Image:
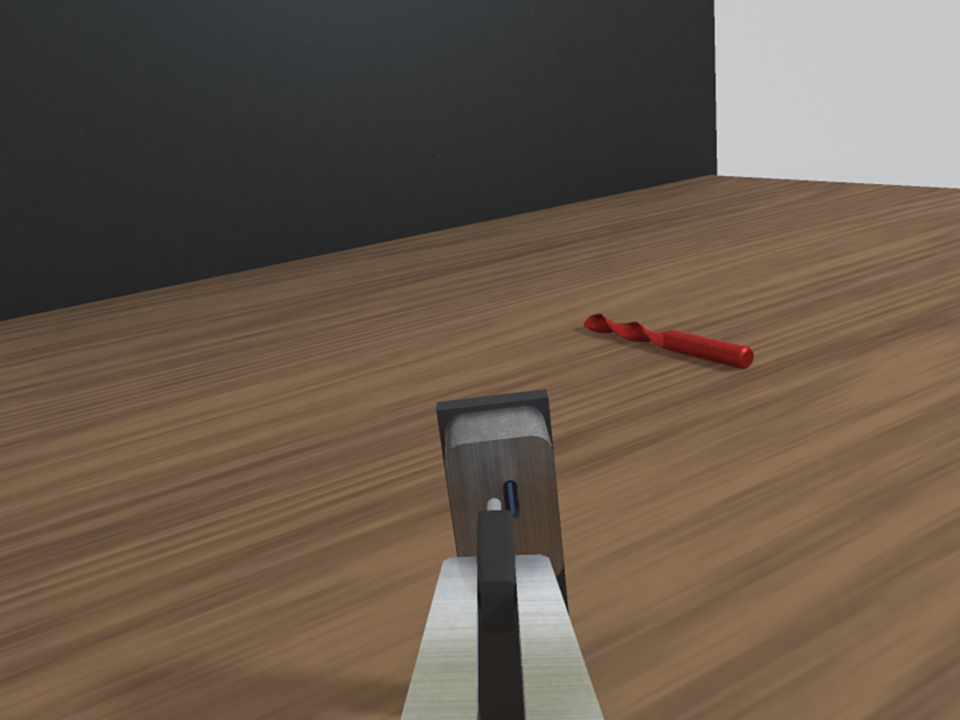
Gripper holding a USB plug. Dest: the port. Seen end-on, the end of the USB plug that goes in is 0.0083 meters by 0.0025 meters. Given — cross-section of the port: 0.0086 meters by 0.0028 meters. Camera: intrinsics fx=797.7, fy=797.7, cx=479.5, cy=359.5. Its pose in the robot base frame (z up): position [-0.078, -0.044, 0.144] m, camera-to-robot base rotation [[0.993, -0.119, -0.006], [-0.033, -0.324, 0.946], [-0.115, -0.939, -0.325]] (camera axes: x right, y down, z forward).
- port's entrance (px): [511, 499]
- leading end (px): [494, 517]
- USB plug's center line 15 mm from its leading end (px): [496, 563]
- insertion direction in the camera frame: [-0.03, -0.32, 0.95]
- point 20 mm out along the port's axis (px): [519, 557]
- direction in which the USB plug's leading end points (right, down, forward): [0.00, -0.34, 0.94]
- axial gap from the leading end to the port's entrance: 6 mm
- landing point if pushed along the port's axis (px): [493, 501]
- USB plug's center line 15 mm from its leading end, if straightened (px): [499, 562]

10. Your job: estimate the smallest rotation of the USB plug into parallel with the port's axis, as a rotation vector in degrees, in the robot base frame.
[-1, 0, 2]

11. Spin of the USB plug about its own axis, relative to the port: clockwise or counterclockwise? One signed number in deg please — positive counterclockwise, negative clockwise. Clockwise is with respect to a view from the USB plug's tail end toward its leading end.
-5

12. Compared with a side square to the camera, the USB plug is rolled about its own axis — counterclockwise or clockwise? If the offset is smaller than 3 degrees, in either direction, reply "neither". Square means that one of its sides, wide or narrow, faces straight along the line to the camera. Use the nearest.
neither

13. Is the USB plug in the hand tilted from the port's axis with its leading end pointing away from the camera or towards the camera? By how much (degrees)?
1 degree towards

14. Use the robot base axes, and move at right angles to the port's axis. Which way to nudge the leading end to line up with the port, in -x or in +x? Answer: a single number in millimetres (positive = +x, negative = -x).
4

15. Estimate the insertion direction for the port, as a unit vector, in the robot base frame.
[0.00, 1.00, 0.00]

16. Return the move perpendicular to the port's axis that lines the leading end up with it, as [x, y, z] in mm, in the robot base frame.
[3.6, 0.0, -0.1]

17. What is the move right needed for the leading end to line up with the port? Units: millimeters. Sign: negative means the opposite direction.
4

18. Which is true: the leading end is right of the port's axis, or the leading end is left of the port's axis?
left

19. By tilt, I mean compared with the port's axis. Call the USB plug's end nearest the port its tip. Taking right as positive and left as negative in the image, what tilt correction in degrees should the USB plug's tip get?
-2°

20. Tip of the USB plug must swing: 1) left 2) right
1

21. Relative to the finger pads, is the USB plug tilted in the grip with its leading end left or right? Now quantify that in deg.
0 degrees
